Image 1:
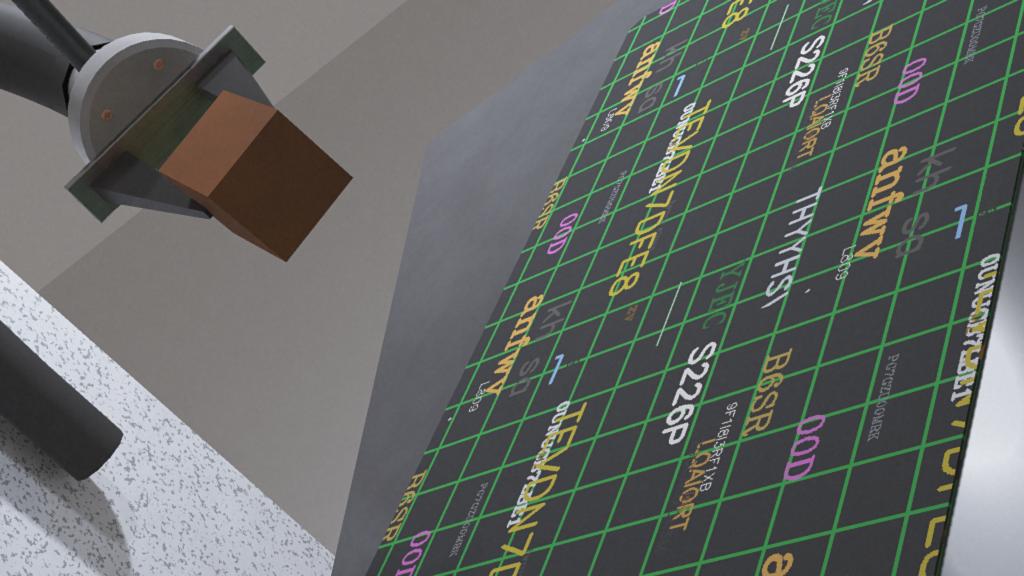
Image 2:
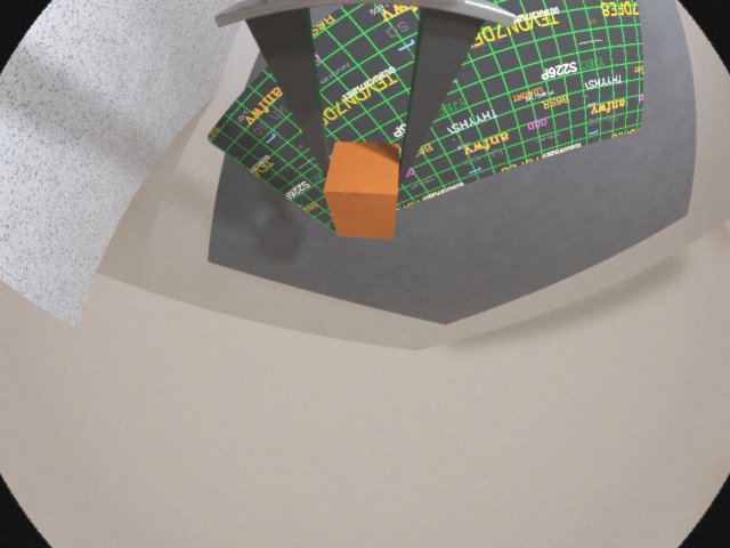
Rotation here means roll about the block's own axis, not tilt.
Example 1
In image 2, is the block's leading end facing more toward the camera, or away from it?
away

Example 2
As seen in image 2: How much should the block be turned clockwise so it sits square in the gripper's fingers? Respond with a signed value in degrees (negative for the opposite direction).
-6

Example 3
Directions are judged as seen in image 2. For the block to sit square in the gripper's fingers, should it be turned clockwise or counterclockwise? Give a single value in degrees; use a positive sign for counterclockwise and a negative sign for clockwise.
6

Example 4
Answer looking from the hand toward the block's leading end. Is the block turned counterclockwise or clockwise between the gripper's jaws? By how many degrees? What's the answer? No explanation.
clockwise, 6 degrees
